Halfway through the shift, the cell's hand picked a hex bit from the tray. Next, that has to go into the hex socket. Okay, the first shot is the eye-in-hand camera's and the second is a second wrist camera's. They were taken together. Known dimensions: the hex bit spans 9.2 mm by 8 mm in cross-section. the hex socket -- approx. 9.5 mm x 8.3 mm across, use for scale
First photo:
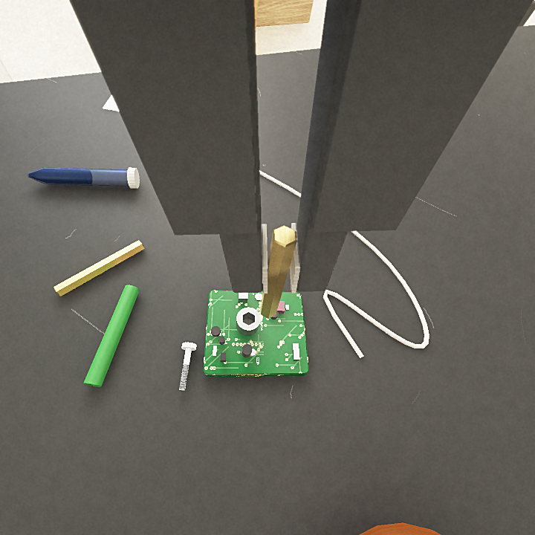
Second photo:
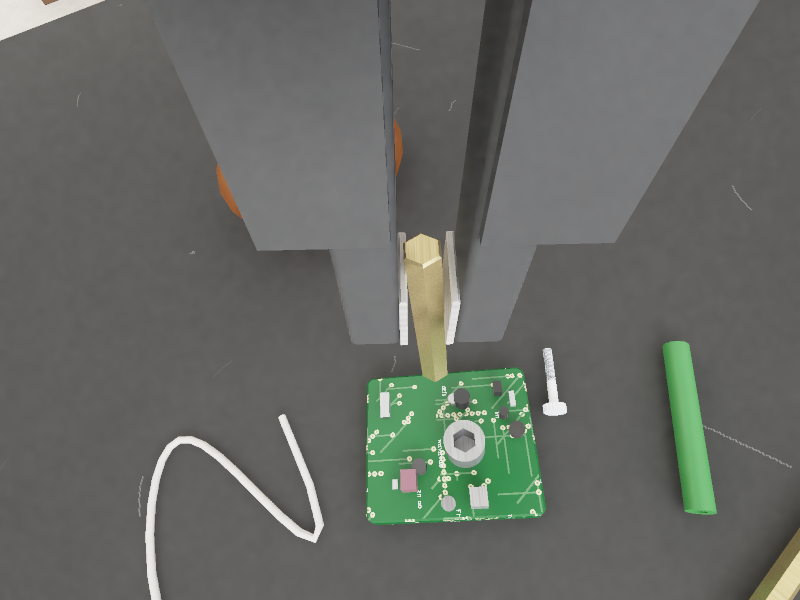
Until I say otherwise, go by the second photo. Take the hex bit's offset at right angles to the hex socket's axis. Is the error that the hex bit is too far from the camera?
Yes

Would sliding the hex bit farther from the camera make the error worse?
Yes

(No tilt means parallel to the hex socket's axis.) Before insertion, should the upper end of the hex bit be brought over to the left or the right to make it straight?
left

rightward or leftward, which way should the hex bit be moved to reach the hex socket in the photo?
rightward

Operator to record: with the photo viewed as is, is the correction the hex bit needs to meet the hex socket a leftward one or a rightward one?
Rightward

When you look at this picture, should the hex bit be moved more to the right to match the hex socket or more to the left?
right
